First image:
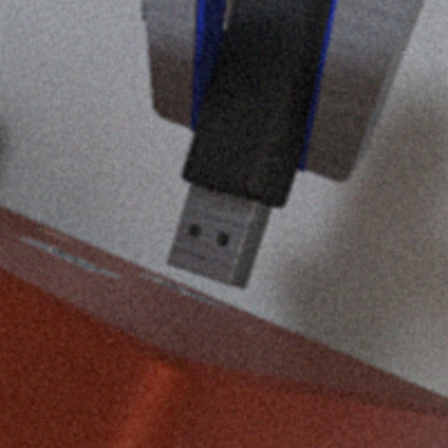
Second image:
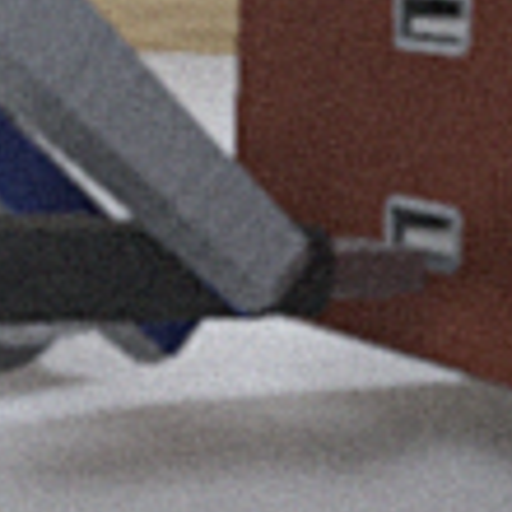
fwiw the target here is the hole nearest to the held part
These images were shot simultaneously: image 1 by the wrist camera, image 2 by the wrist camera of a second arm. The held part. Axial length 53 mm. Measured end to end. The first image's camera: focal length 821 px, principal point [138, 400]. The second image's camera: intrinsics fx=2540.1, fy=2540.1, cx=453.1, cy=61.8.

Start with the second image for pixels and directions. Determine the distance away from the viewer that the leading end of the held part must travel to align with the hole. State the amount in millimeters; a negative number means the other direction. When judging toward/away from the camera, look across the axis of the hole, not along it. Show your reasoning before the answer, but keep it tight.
The second image: tip at [393, 266], hole at [422, 234]
The first image: tip at [205, 276], hole at [180, 289]
Let g be the gap along the axis, d the offset away from the second image's camera, and s the offset downward in the second image
s ≈ 3.2 mm
In the second image it looks 3.1 mm out along the axis: 0.85 g + 0.53 d = 3.1
In the first image it looks 2.6 mm across the axis (right is positive): 0.86 d + 0.51 s = 2.6
Solving: g = 2.9 mm, d = 1.1 mm
=> -1.1
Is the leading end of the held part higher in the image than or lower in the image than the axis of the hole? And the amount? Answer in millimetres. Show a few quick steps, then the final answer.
Tip at [393, 266], hole at [422, 234]
Gap along the axis ≈ 2.9 mm
Pushed straight in, it lands at [417, 265]
Its miss has a component of 30.4 px toward the bottom of the picture
Scale that way ≈ 9.65 px/mm
Offset = 30.4 / 9.65 = 3.2 mm
=> 3.2 mm lower
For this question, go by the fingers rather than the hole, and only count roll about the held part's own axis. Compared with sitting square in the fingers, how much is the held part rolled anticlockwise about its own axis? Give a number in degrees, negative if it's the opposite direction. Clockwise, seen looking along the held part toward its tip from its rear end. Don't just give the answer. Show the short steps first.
Across its tip, its midline runs from [392, 287] to [394, 244]
Square in the fingers, that would run from [396, 287] to [390, 244]
So it's rolled about 20° clockwise
=> -20
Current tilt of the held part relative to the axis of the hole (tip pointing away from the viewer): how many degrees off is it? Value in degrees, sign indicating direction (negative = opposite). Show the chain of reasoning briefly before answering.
If it were straight, the held part would be seen about 59° from end-on
It's seen about 55° from end-on
Its rear end leans 59 - 55 = 4° toward the viewer, so its tip points away from the viewer
=> 4
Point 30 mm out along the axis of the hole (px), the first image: [259, 79]
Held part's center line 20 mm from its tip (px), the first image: [249, 137]
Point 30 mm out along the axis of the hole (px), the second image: [161, 243]
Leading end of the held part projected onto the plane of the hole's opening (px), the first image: [198, 295]
